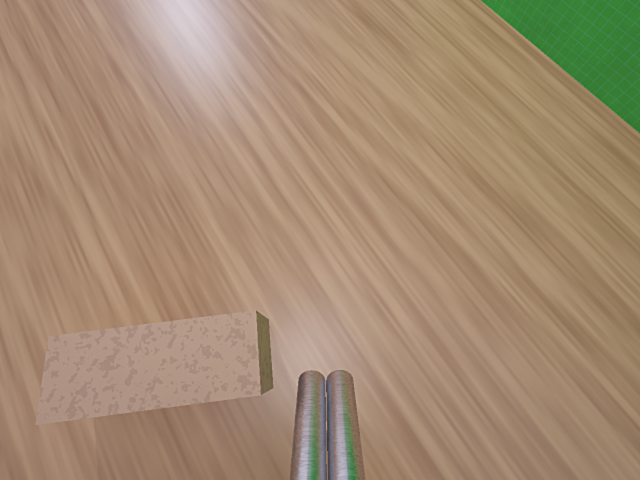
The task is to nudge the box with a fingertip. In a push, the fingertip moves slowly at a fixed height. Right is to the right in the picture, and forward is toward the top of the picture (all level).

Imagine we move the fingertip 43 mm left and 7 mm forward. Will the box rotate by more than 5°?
No

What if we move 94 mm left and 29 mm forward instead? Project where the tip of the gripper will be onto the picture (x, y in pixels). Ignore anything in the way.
(84, 301)

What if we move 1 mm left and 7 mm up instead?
(323, 385)
